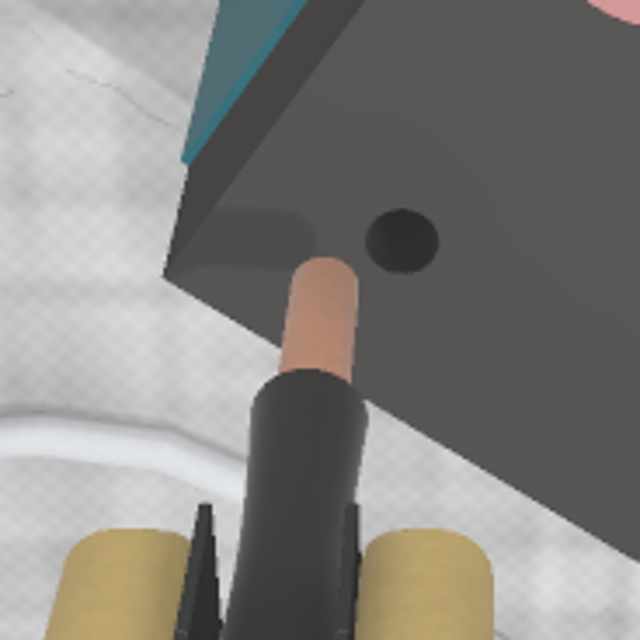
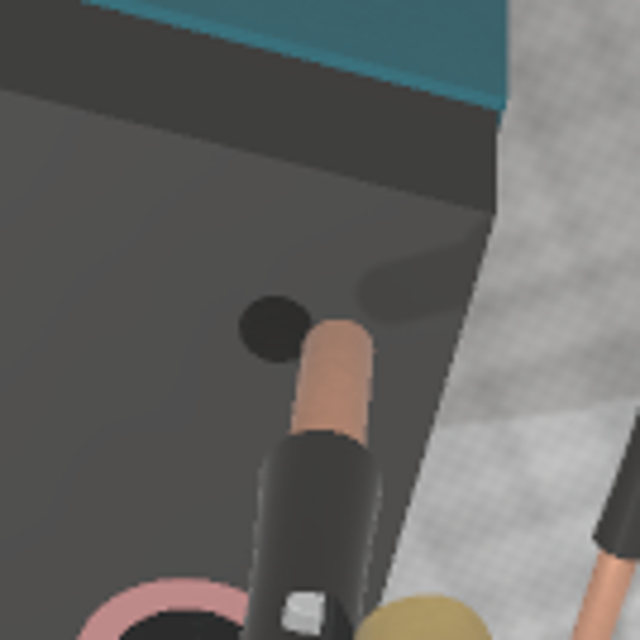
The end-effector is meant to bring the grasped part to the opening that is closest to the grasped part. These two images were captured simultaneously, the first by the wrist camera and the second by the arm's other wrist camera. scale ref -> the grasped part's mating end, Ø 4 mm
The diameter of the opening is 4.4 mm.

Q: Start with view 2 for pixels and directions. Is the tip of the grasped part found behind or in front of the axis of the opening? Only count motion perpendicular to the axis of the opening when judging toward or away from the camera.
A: In front
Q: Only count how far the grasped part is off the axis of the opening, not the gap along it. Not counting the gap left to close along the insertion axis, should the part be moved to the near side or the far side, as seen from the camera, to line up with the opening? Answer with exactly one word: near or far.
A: far
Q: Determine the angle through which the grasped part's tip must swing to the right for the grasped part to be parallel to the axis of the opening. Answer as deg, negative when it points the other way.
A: 0
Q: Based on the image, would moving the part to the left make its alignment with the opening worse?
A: No
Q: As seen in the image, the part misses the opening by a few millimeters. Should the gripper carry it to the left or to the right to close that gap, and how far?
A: To the left, 4 mm
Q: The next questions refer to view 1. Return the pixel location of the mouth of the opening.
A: (402, 242)
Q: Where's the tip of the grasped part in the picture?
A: (325, 285)
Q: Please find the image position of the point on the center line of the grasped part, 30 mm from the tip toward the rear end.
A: (287, 599)
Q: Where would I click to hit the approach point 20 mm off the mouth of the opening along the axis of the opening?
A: (395, 420)
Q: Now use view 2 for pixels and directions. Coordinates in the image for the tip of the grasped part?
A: (338, 348)
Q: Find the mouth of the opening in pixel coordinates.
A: (276, 330)
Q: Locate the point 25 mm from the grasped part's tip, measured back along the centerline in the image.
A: (305, 600)
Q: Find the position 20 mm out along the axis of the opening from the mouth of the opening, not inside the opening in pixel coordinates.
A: (240, 513)
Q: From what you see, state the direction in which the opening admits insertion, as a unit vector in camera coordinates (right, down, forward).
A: [0.01, -0.55, 0.84]
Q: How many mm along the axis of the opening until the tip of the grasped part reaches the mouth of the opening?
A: 5 mm
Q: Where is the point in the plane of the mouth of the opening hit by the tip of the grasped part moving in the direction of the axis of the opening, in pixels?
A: (345, 306)
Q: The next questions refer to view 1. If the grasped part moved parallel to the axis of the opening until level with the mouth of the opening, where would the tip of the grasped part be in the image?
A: (329, 243)
